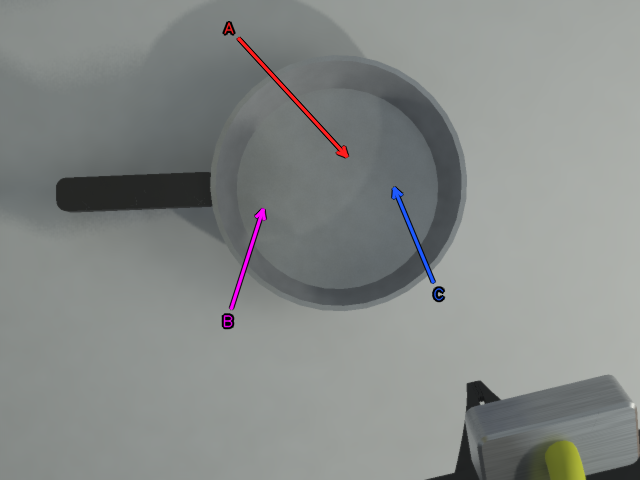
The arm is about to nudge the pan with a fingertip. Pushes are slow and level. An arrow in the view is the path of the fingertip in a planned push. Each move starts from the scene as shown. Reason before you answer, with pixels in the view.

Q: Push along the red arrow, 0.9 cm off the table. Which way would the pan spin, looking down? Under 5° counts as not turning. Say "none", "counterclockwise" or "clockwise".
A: Center of mass: [328, 187]
Path: [238, 38] to [346, 155]
Looking along the push, its line passes 2.4 cm left of the center of mass.
Pushing on the left turns it clockwise.
Answer: clockwise

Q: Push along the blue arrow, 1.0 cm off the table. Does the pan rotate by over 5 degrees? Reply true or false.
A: Center of mass: [328, 187]
Path: [433, 281] to [394, 188]
Looking along the push, its line passes 4.2 cm right of the center of mass.
Pushing on the right turns it counterclockwise.
Answer: true
